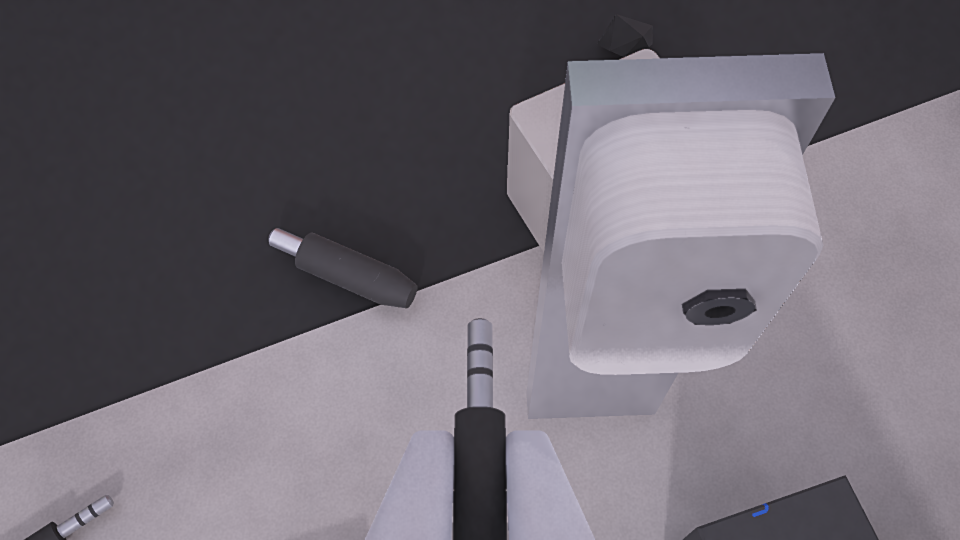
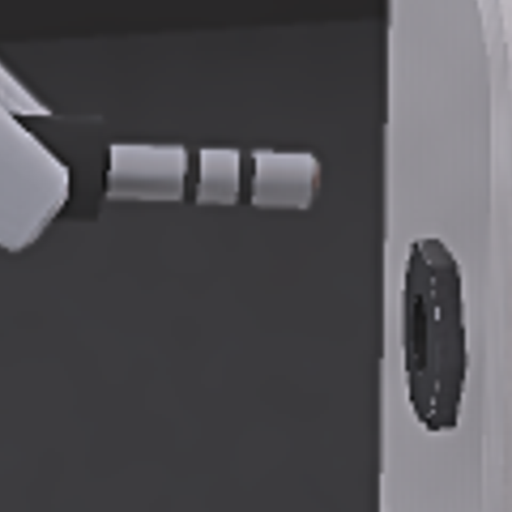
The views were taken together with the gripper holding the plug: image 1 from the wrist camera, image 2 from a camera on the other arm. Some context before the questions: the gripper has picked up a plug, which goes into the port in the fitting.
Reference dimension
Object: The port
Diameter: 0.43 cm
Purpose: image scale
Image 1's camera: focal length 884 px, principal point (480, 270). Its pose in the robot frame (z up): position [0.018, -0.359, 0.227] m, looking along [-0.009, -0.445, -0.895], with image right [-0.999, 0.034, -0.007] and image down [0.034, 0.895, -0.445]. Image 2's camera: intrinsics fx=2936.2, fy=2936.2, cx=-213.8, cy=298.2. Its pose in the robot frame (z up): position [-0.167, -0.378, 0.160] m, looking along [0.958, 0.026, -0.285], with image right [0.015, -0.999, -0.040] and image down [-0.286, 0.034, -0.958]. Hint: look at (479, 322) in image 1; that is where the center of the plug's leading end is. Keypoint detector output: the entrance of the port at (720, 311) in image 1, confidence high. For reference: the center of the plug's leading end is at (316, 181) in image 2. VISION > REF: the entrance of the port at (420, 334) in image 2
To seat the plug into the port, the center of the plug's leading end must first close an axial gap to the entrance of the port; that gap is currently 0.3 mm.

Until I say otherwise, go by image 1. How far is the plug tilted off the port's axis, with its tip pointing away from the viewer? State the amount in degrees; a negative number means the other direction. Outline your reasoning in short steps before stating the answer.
If it were straight, the plug would be seen about 67° from end-on
It's seen about 62° from end-on
Its back end leans 67 - 62 = 5° toward the viewer, so its tip points away from the viewer
=> +5
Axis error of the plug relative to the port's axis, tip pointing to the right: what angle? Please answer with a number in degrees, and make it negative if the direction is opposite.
+1
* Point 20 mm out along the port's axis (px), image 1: (743, 452)
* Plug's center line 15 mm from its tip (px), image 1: (479, 423)
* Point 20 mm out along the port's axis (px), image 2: (47, 347)
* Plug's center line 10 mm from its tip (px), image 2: (161, 173)
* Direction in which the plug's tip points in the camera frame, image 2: [1.00, 0.05, -0.03]
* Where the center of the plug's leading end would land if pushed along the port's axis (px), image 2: (320, 181)
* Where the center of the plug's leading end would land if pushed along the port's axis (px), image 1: (479, 320)
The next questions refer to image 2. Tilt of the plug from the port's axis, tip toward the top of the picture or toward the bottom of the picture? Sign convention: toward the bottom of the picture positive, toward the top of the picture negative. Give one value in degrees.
+5
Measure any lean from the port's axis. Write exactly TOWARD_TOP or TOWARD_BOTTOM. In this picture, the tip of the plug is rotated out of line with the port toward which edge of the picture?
TOWARD_BOTTOM
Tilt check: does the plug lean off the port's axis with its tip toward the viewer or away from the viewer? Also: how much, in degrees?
1° toward
